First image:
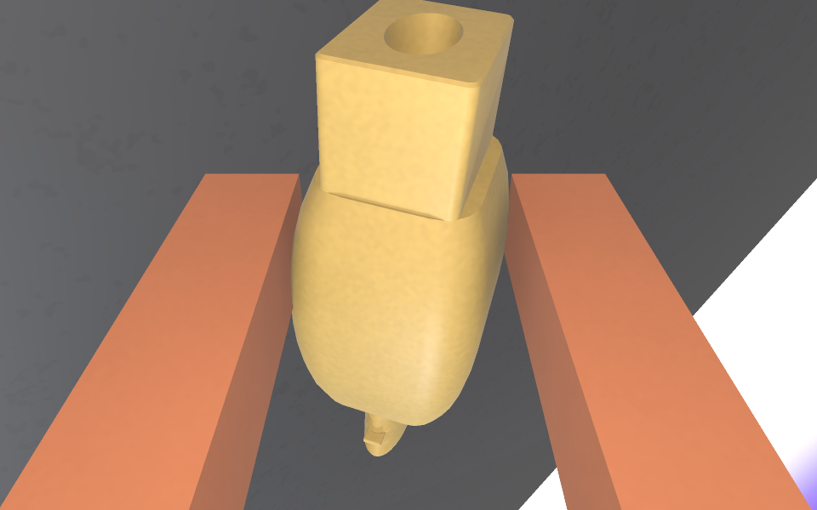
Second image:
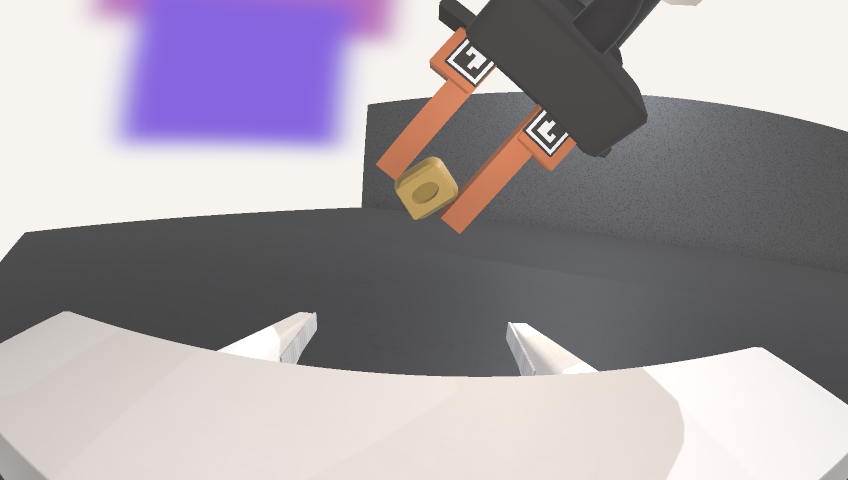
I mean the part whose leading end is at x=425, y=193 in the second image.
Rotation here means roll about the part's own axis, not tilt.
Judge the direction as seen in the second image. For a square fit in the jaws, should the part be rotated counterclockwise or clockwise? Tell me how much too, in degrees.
counterclockwise, 17 deg
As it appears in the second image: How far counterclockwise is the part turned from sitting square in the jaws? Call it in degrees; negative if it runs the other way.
-17
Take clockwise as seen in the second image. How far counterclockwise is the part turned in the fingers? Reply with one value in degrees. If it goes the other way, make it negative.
-17
